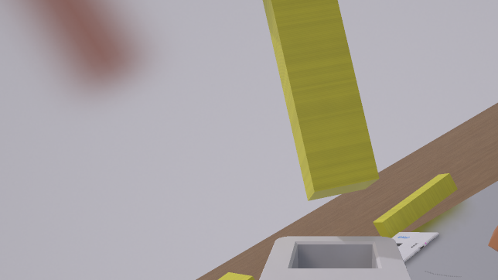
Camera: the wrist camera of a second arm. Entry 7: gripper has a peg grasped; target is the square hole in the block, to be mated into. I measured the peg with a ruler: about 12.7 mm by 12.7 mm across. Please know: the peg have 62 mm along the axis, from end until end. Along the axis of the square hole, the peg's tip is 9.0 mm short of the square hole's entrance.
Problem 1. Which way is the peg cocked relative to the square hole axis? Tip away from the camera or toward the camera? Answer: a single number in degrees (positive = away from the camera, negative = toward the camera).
-18

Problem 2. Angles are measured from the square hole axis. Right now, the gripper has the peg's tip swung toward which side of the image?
Right

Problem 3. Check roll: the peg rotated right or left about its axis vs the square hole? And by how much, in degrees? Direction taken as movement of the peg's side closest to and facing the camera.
Right, 11°

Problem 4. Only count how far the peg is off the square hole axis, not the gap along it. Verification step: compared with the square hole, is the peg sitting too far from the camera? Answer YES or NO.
YES

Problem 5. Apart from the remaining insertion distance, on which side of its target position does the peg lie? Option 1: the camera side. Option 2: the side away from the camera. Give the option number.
2

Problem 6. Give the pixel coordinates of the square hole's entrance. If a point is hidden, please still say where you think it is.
[334, 253]

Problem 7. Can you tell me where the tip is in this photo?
[341, 190]

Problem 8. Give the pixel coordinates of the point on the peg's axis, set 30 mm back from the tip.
[308, 47]

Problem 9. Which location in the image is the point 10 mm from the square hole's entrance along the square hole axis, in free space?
[335, 198]

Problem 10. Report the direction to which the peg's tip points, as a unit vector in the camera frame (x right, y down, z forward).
[0.22, 0.97, -0.06]
